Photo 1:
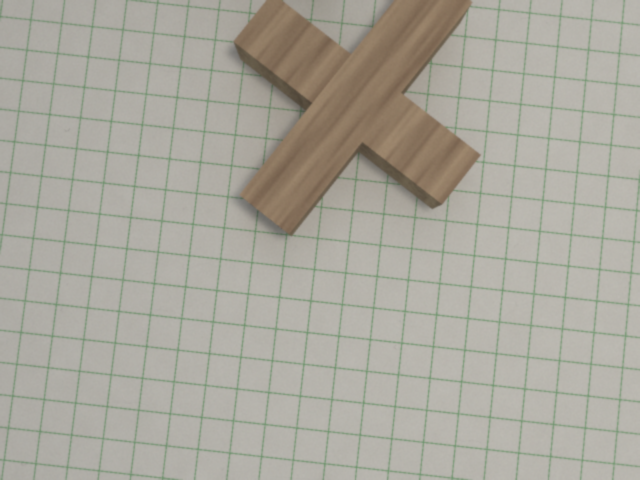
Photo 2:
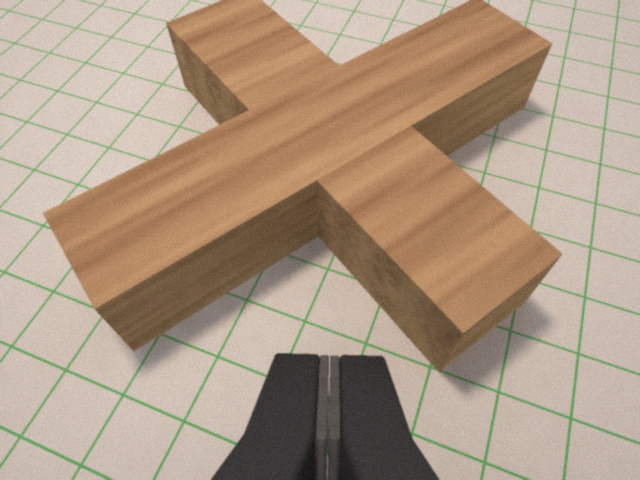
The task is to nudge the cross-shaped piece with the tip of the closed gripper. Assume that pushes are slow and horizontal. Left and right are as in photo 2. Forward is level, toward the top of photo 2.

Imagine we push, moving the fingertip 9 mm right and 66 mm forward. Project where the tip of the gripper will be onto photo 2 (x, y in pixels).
(359, 139)

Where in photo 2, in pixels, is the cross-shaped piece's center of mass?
(328, 150)

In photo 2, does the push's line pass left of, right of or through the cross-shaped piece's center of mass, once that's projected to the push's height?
Right of it

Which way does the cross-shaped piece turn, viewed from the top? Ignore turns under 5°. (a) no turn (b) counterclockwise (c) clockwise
b

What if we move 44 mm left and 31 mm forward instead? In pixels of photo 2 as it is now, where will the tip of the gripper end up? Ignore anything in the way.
(136, 253)
